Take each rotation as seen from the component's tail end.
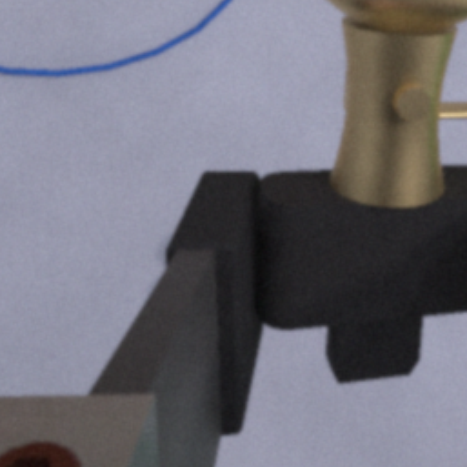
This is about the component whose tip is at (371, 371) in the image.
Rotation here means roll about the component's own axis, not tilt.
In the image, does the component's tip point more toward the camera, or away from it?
Away

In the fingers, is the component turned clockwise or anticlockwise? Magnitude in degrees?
Anticlockwise, 16.2°
